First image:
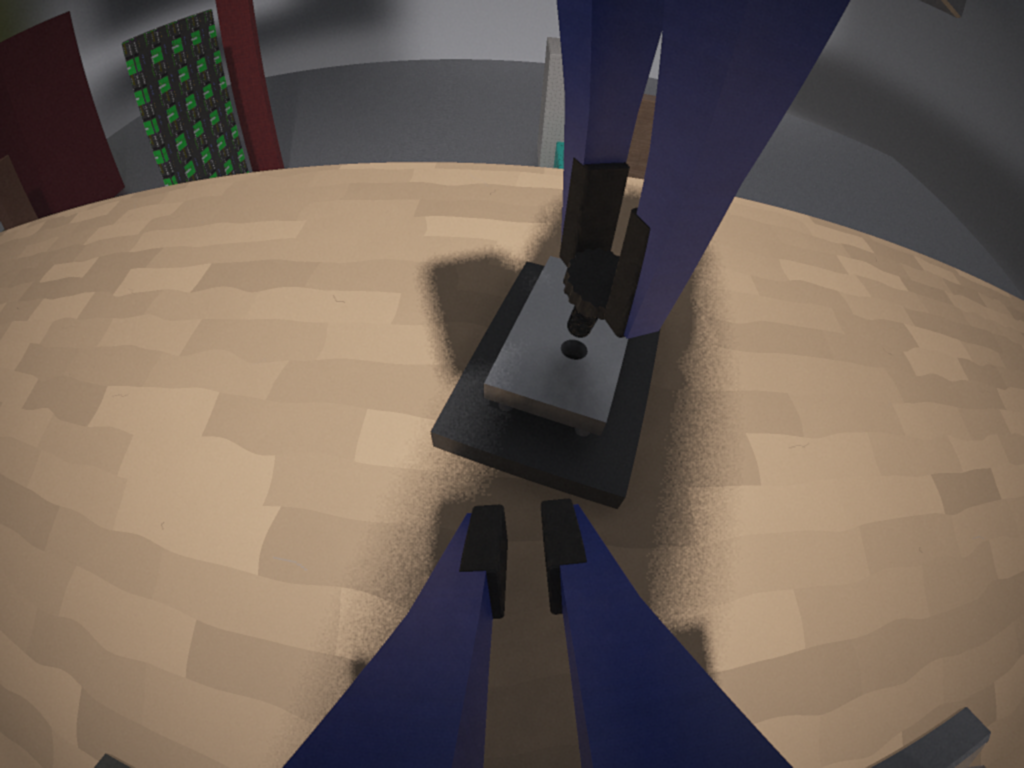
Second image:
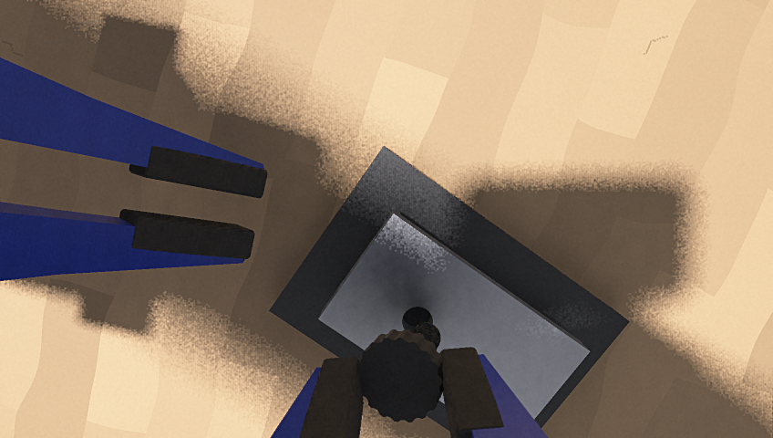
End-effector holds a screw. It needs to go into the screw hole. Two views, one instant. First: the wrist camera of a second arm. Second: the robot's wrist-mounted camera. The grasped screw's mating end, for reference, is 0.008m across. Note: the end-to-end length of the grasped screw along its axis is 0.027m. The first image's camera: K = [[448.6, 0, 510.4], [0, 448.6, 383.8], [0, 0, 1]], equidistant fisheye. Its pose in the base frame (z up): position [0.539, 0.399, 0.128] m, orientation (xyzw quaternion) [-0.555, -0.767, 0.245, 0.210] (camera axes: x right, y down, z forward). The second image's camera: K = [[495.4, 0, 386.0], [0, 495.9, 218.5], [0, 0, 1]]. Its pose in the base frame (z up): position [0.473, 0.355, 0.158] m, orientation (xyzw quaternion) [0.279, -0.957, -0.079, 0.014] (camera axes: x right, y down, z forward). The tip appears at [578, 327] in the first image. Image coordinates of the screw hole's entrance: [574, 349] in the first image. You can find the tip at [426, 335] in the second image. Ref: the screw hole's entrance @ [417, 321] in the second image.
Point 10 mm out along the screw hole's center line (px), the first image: [579, 327]
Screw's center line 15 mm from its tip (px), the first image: [591, 301]
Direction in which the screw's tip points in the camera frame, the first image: [-0.10, 0.36, 0.93]
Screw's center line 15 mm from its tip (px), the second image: [412, 358]
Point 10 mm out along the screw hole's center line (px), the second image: [419, 335]
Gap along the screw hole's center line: 7.6 mm
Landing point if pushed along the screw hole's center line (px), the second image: [425, 325]
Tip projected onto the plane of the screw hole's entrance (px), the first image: [575, 344]
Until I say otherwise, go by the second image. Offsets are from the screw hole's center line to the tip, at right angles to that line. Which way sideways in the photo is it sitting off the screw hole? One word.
right
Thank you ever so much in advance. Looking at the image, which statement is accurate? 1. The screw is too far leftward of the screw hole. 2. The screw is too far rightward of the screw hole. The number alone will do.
2
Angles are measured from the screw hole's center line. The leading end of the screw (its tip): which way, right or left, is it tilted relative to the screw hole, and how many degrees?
Right, 16°
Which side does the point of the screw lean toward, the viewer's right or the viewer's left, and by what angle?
The viewer's right, 16°
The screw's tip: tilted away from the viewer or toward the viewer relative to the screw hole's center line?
Away
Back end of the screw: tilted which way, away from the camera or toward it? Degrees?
Toward the camera, 4°
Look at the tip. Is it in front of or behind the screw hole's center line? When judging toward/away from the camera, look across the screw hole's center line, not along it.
Behind
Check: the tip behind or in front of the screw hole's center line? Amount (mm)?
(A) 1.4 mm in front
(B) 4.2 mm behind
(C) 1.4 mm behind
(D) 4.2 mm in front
C
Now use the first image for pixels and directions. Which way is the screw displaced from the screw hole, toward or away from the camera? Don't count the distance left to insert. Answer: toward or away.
away
